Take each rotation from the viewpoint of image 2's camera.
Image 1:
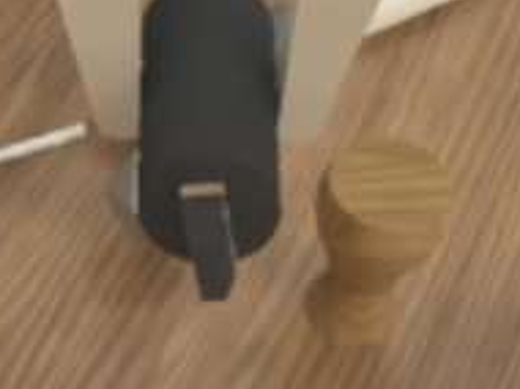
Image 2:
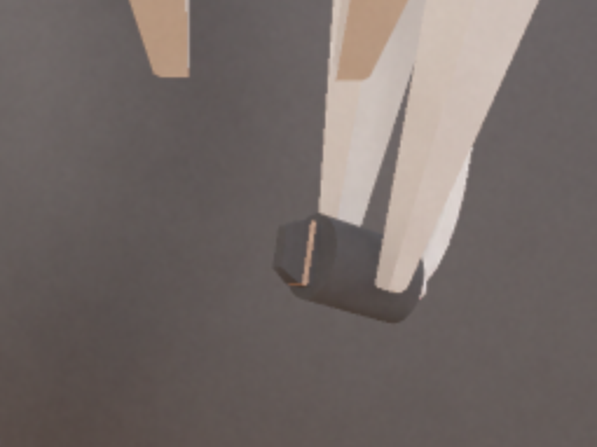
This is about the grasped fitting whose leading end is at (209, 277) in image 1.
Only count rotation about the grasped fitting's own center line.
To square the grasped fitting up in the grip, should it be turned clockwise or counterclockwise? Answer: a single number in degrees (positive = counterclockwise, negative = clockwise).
-10
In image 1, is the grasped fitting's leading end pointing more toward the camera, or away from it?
Toward
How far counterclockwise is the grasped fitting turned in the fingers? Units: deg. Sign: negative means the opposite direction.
10
